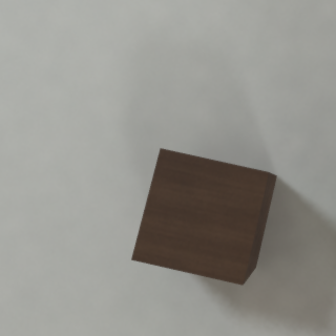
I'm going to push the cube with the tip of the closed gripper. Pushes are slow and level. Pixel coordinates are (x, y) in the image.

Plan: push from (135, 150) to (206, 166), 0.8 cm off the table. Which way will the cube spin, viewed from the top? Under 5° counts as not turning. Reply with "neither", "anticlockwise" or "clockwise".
clockwise
